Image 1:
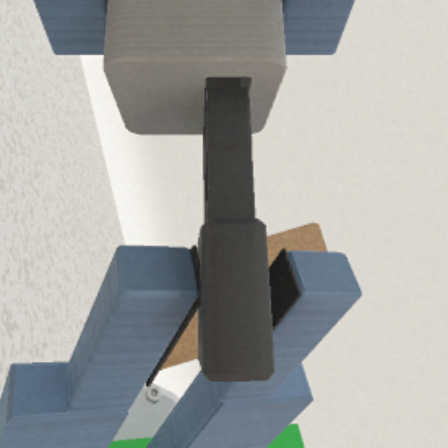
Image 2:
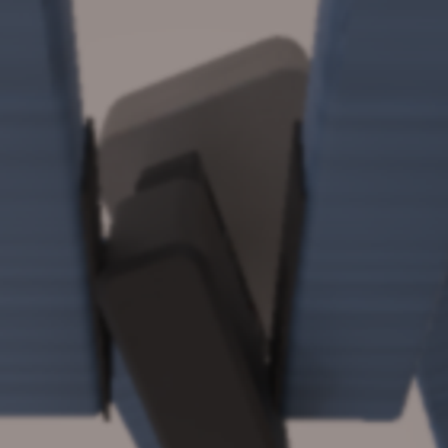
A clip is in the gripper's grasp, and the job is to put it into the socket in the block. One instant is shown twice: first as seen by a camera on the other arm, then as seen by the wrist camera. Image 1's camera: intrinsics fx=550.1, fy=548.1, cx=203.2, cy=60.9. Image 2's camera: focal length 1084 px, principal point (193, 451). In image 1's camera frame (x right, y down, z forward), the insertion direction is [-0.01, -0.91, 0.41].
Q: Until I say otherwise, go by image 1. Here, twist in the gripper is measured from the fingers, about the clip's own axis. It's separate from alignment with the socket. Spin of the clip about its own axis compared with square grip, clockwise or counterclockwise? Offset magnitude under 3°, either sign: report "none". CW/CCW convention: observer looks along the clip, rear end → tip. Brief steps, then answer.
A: Across its tip, its midline runs from (204, 110) to (242, 110)
Square in the fingers, that would run from (205, 108) to (240, 113)
So it's rolled about 21° counterclockwise
Answer: Counterclockwise
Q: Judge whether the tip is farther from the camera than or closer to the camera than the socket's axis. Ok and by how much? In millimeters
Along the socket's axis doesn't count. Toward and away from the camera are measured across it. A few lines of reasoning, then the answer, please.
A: Image 1: tip at (223, 110), socket at (225, 104)
Image 2: tip at (202, 251), socket at (210, 272)
Let g be the gap along the axis, d the offset away from image 1's camera, and s the offset to the right in image 1
s ≈ -0.3 mm
In image 1 it looks 1.3 mm out along the axis: 0.94 g + 0.34 d = 1.3
In image 2 it looks -2.9 mm out along the axis: 0.33 g - 0.87 d + 0.35 s = -2.9
Solving: g = 0.2 mm, d = 3.3 mm
Answer: Farther, 3.3 mm
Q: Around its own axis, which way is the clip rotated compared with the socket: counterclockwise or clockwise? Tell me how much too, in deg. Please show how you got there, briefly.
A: Across its tip, its midline runs from (204, 110) to (242, 110)
Matched to the socket, that would run from (204, 111) to (242, 110)
So it's rolled about 1° clockwise
Answer: Clockwise, 1°
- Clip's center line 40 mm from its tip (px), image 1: (230, 324)
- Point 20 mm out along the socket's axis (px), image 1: (227, 205)
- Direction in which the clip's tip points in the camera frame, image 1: [-0.01, -0.91, 0.41]
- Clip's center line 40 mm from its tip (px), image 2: (202, 379)
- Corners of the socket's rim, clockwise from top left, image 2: (139, 182), (200, 159), (274, 355), (218, 375)
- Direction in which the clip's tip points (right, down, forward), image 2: [0.01, -0.49, 0.87]
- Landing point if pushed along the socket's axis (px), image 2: (202, 250)
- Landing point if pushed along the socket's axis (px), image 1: (223, 109)
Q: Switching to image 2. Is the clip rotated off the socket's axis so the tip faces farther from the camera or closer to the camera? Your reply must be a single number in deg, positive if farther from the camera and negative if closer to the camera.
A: 0
